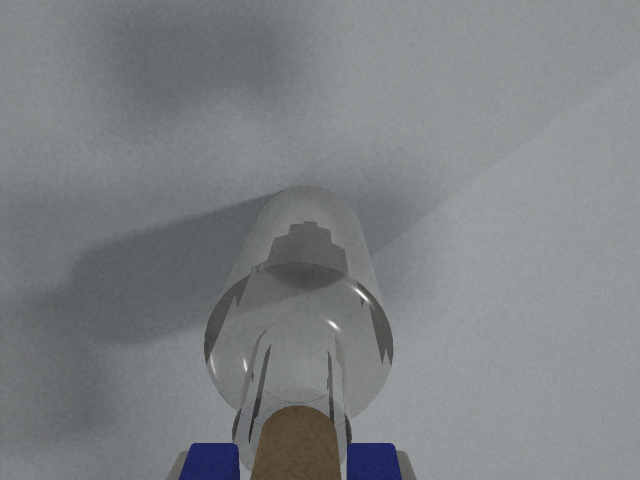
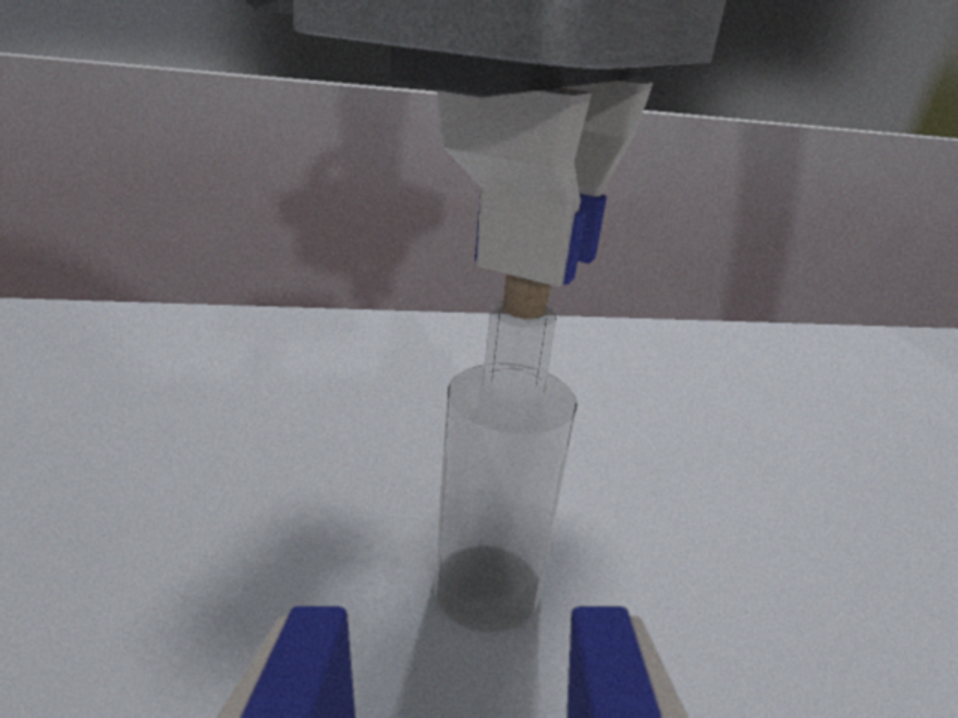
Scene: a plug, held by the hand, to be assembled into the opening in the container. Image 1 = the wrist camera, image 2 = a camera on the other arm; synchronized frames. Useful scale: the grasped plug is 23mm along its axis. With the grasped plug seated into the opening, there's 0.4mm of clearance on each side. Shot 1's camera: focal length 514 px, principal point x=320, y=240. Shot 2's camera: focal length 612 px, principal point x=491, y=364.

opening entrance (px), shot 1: x=291, y=439
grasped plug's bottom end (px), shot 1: x=298, y=438
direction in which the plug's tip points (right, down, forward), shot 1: [0.00, -0.28, 0.96]
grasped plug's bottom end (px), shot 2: x=524, y=310
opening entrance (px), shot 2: x=523, y=312
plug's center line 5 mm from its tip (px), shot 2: x=526, y=294
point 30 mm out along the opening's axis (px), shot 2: x=537, y=207
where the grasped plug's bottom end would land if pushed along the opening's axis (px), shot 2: x=524, y=310
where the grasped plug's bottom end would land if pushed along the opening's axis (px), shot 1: x=298, y=437

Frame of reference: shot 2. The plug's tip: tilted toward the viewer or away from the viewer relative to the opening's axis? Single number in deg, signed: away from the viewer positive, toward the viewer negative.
0

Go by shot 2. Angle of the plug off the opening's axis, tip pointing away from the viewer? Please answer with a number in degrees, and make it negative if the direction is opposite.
0

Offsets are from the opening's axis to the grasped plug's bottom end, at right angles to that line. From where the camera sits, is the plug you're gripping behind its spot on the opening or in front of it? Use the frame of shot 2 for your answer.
Behind

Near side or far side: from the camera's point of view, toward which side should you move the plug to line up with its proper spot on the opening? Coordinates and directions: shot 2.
Near side
